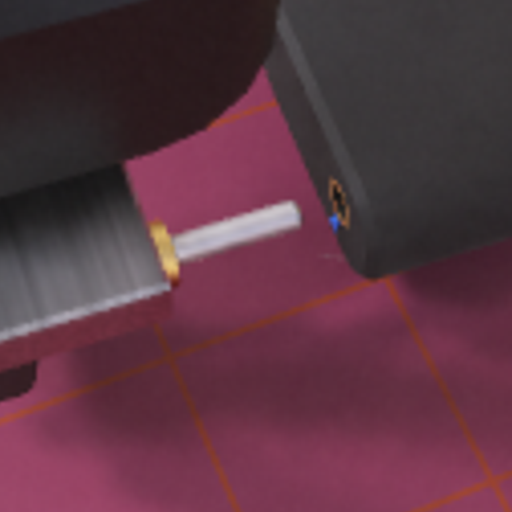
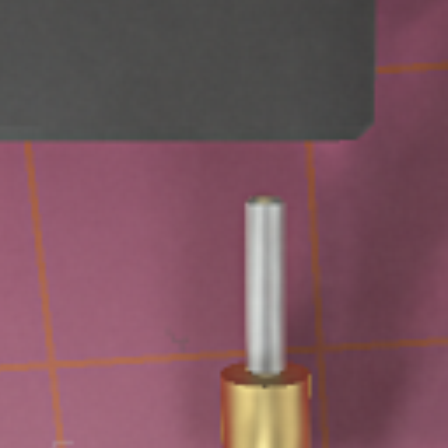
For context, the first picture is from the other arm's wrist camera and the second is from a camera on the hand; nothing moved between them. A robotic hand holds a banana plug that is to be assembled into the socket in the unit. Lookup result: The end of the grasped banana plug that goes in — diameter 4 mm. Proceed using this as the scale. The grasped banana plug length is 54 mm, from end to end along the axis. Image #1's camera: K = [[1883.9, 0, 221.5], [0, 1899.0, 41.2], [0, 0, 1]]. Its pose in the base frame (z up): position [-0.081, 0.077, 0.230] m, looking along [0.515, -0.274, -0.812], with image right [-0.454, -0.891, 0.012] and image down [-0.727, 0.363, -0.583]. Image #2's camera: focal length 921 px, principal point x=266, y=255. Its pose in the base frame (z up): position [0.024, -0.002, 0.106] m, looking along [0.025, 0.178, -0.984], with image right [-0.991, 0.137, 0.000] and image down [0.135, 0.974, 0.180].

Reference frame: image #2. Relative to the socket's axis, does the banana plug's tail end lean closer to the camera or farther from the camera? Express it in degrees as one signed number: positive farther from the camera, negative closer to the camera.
0
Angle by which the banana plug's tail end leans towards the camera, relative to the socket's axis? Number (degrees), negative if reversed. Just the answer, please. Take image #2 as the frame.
0
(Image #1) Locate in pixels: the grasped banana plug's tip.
x=298, y=213
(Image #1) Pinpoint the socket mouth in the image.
x=339, y=202
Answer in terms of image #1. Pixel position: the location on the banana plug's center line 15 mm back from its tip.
x=190, y=246
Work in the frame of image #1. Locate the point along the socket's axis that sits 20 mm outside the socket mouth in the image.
x=196, y=245
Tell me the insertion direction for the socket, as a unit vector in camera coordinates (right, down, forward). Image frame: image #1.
[0.94, -0.26, 0.20]
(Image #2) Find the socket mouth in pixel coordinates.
x=266, y=137
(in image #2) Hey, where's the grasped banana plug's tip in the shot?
x=265, y=196
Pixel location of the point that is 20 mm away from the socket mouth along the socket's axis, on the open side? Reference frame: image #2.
x=266, y=337
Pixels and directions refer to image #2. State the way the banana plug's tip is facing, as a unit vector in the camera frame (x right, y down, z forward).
[0.00, -0.98, -0.18]
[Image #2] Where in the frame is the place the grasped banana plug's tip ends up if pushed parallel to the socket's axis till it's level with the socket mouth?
x=265, y=137
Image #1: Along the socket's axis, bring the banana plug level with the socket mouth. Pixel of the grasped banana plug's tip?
x=339, y=201
